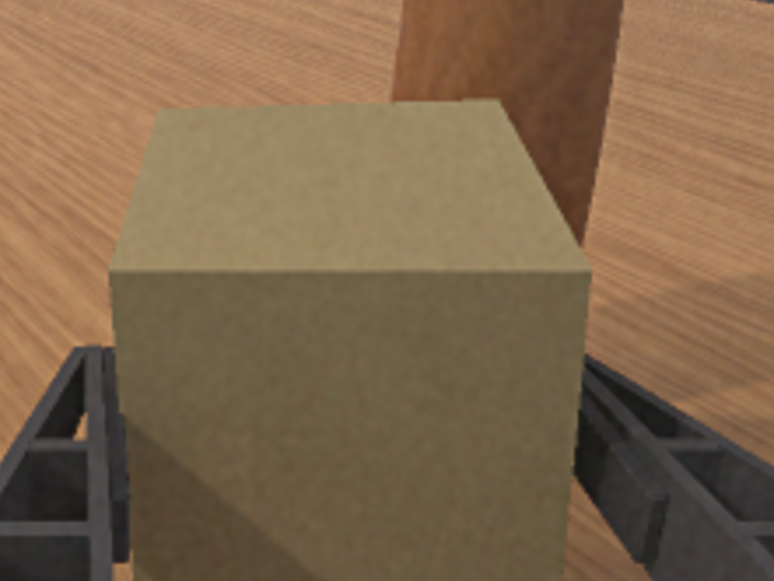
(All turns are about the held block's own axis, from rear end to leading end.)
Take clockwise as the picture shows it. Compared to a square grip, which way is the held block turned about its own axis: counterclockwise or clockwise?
counterclockwise
